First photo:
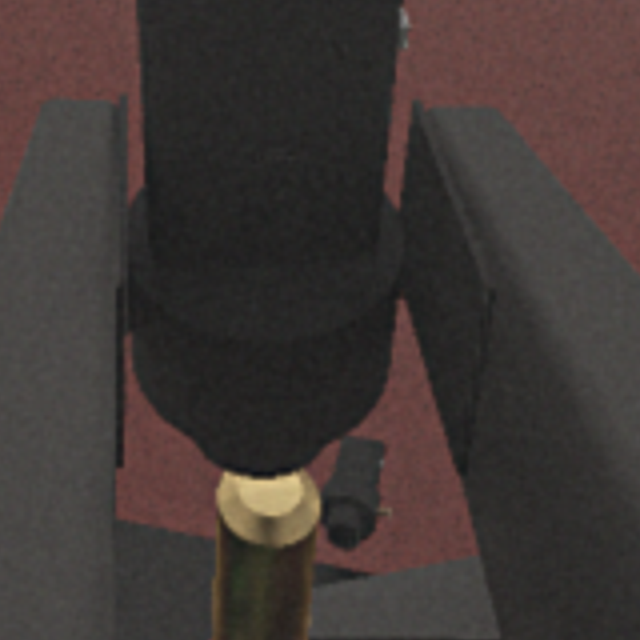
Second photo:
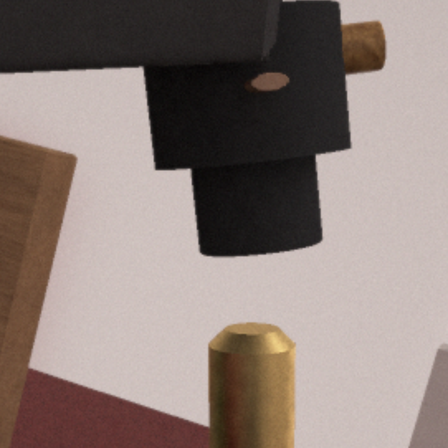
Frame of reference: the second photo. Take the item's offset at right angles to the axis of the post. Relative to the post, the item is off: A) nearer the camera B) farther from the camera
B
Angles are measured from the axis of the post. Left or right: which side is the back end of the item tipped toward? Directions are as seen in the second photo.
Left
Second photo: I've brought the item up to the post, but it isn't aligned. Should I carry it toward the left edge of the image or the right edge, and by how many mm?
The left edge, 1 mm
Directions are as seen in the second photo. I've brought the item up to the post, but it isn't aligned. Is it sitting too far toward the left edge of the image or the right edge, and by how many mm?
The right edge, 1 mm
